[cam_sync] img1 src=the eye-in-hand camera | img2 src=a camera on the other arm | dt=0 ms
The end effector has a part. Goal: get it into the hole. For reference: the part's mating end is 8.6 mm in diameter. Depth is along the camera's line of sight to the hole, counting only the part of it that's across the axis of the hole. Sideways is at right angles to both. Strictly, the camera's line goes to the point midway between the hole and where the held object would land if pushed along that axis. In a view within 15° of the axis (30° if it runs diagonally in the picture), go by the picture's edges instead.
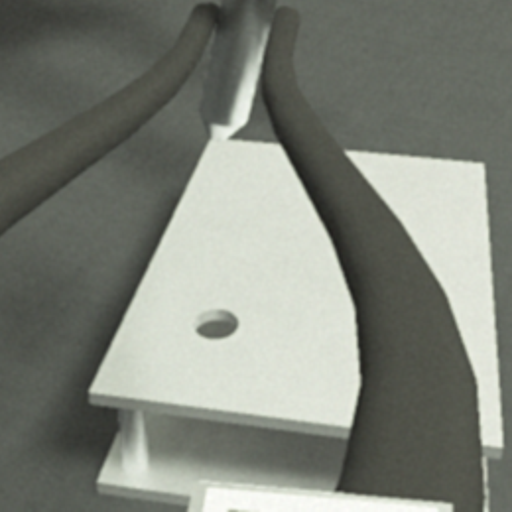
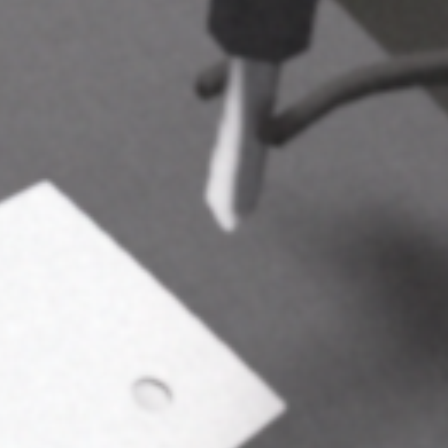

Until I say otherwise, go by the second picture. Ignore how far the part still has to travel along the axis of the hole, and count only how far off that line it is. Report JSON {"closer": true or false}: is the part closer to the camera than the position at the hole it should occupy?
{"closer": false}

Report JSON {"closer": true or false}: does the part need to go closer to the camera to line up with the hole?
{"closer": true}

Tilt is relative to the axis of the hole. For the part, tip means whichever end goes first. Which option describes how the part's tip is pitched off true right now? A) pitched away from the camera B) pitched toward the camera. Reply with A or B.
B

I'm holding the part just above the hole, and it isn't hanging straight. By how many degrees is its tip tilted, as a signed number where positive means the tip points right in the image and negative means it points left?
11°

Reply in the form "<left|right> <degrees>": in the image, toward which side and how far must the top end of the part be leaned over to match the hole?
right 11
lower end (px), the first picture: (216, 138)
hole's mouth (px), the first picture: (216, 324)
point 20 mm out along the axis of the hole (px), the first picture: (214, 237)
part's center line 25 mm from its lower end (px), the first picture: (247, 8)
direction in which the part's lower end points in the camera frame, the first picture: [-0.23, 0.88, 0.42]
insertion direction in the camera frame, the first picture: [-0.02, 0.92, 0.40]
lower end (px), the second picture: (228, 224)
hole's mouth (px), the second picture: (151, 394)
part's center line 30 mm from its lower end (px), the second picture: (255, 61)
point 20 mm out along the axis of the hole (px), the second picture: (183, 326)
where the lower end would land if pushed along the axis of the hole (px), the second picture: (157, 382)
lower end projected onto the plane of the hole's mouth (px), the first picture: (219, 335)

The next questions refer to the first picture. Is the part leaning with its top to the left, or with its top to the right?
Top to the right

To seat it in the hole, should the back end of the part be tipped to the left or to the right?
left
